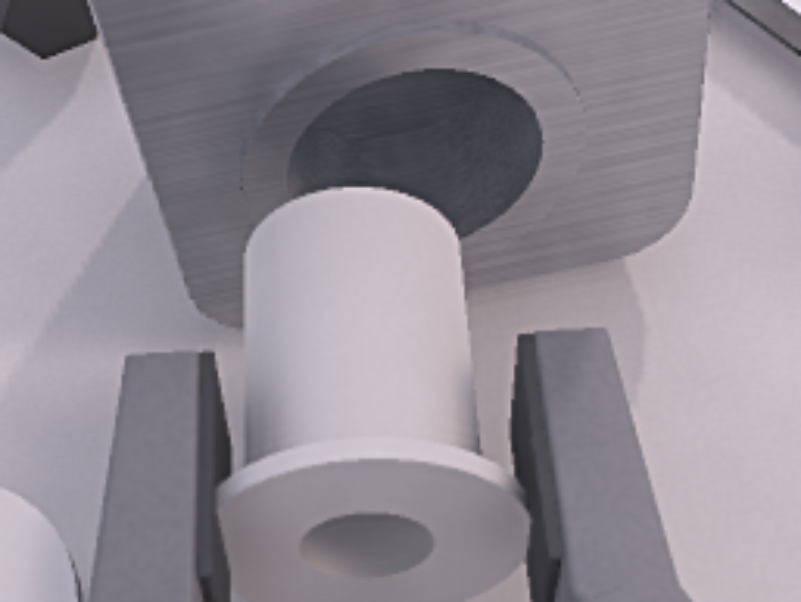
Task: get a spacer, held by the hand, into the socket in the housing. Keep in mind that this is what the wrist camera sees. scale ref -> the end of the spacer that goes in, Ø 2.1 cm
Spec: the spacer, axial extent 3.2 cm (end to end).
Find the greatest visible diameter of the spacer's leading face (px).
214
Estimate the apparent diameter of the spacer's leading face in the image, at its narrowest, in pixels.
136
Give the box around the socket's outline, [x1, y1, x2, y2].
[286, 69, 542, 253]
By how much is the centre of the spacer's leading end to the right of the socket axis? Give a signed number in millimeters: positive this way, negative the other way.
-8
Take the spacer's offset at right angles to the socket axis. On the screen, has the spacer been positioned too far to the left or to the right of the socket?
It has been positioned too far to the left.
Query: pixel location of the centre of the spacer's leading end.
(352, 259)
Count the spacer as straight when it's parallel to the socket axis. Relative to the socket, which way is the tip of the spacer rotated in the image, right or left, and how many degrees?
Right, 7 degrees
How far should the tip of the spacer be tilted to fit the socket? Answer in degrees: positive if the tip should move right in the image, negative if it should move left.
-7°
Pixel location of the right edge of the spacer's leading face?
(459, 244)
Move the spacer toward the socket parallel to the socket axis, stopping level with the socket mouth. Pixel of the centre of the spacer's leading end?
(337, 185)
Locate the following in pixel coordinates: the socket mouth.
(415, 167)
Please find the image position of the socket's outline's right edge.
(542, 136)
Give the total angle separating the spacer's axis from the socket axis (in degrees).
7
